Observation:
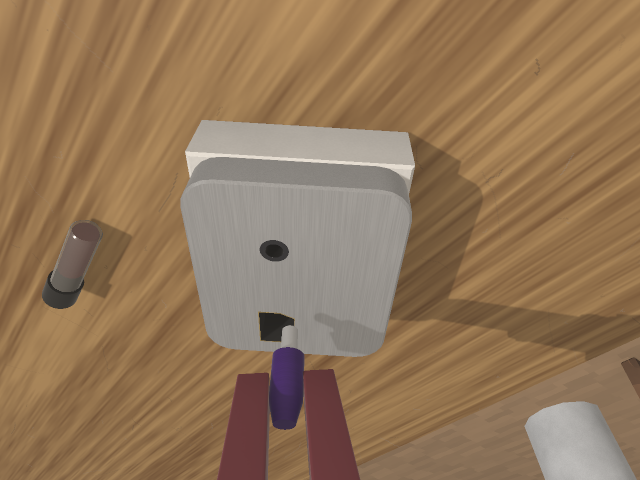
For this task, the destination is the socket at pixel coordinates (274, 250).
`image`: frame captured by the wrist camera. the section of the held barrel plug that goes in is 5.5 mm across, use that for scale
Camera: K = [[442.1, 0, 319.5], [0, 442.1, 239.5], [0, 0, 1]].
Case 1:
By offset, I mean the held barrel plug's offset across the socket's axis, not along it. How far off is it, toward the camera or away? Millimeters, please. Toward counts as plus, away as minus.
-26.0 mm
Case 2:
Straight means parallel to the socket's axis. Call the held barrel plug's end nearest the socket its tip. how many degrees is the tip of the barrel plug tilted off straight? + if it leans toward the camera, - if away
+1.5°
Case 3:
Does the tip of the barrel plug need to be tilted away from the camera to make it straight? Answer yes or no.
yes
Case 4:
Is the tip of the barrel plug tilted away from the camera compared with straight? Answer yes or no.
no
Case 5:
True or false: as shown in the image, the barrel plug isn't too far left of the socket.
True
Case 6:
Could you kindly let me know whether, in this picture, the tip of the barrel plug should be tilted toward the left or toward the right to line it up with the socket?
The tip should be tilted toward the right.
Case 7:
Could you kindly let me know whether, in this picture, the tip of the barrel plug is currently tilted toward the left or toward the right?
The tip is tilted toward the left.
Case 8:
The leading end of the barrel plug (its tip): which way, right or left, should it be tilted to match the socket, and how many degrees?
Right, 2.6°
